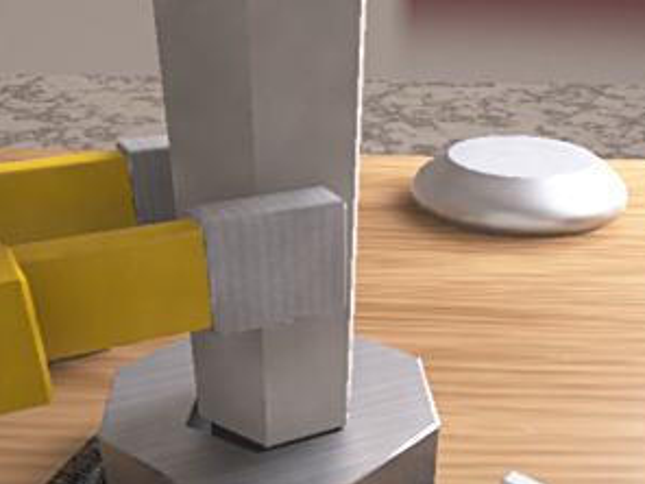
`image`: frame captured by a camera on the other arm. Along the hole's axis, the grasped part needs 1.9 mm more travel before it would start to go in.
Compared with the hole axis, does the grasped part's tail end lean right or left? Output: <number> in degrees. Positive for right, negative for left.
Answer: 1

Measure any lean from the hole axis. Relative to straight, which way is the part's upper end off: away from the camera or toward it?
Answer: Its upper end is off toward the camera.

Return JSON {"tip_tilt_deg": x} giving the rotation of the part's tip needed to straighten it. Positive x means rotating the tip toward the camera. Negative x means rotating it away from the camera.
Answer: {"tip_tilt_deg": 5}

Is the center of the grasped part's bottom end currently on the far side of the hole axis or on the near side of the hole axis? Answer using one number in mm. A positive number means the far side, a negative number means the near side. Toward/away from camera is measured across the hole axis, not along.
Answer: 0.8
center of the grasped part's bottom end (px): [277, 395]
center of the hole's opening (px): [269, 404]
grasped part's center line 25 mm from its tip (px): [274, 300]
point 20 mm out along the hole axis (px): [264, 326]
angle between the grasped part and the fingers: 89°
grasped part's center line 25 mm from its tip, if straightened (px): [272, 295]
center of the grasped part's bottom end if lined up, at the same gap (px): [269, 397]
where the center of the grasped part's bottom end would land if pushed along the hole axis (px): [278, 402]
